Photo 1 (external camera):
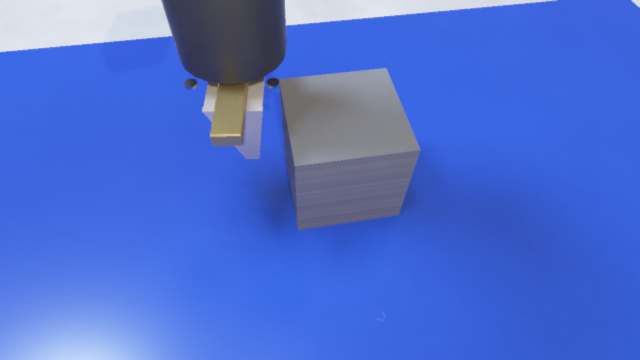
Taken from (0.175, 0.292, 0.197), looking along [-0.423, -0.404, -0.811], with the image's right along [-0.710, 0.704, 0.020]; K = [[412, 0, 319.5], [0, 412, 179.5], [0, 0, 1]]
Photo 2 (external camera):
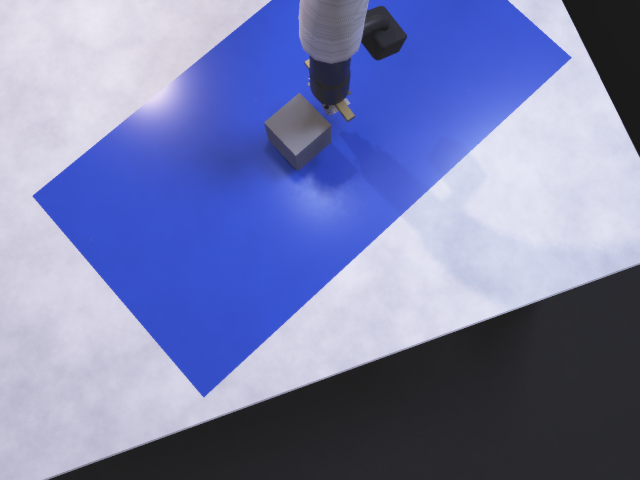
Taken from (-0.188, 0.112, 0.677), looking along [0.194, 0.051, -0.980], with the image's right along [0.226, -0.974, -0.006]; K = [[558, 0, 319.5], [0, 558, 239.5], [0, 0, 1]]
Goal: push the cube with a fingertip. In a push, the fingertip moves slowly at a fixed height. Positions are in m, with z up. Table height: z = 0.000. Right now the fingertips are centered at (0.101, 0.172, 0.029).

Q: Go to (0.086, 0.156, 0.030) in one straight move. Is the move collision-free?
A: Yes
